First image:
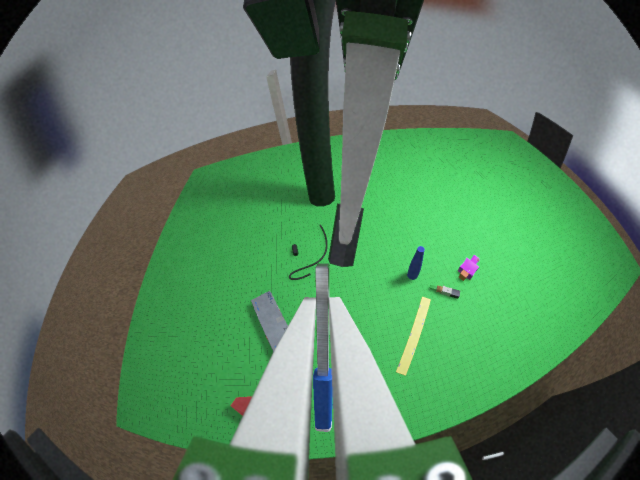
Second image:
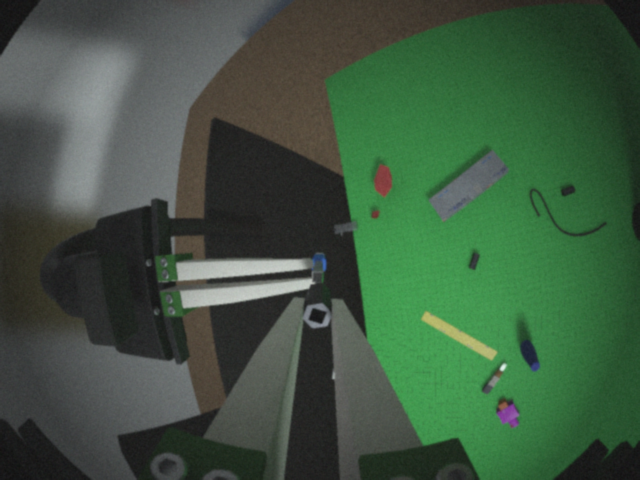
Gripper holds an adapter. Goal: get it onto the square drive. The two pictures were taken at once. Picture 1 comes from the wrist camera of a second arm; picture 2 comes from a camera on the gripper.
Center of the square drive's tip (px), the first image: (322, 264)
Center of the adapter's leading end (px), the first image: (340, 262)
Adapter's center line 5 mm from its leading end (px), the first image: (342, 253)
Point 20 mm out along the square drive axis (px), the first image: (322, 224)
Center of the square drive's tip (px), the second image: (317, 277)
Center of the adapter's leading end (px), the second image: (318, 292)
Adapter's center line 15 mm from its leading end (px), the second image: (317, 303)
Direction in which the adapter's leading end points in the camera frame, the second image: [0.00, -0.17, 0.99]
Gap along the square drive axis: 1 mm
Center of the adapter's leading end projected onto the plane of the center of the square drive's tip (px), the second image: (318, 292)
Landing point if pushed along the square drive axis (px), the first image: (340, 265)
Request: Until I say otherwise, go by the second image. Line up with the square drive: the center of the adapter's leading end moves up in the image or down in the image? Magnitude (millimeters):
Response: 9 mm up
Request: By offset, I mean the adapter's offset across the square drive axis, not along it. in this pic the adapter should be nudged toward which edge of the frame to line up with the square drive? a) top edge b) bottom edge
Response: a
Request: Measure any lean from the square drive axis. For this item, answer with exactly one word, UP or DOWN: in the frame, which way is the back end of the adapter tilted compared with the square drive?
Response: DOWN
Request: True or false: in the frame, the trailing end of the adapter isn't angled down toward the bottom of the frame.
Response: False
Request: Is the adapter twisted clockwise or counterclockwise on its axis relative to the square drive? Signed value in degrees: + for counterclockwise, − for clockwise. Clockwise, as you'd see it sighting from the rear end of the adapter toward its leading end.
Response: -17
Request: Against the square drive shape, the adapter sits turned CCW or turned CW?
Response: CW
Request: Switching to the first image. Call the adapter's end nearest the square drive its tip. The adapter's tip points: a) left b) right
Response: a
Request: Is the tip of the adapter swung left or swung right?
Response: It's swung left.
